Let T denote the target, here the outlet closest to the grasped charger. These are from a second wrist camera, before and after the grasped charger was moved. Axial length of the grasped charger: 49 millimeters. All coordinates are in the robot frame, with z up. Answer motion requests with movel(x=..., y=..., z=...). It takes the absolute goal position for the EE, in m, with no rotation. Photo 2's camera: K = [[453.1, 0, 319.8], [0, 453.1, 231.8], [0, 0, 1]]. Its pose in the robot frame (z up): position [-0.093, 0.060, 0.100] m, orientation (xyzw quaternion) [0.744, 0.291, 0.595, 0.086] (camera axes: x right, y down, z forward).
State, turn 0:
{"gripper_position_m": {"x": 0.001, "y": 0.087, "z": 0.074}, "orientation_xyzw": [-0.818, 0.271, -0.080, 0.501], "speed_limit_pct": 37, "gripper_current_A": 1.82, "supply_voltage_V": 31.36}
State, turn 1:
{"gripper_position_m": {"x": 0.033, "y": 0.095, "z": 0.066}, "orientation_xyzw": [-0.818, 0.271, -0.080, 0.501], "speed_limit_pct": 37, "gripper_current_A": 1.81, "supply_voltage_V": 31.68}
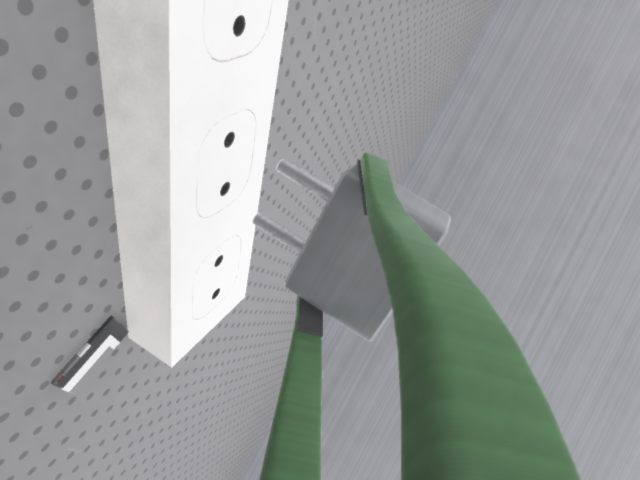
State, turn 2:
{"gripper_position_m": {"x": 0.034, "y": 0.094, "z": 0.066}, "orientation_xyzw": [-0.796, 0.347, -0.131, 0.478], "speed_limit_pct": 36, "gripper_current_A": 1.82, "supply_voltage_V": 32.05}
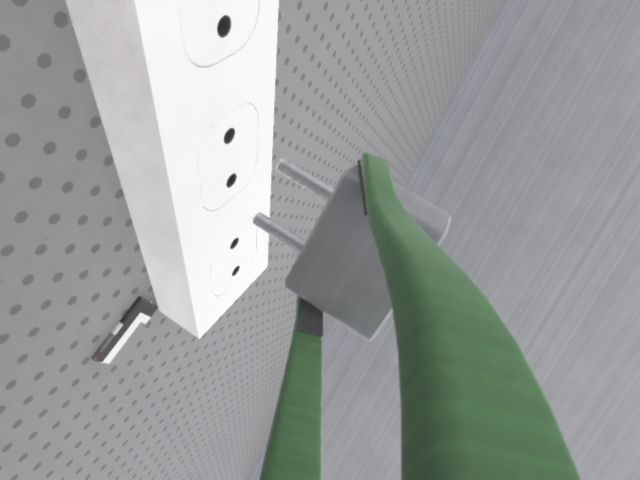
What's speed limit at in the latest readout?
36%
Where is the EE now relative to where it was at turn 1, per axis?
{"x": 0.001, "y": -0.001, "z": 0.000}
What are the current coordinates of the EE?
{"x": 0.034, "y": 0.094, "z": 0.066}
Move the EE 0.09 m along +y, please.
movel(x=0.034, y=0.184, z=0.066)
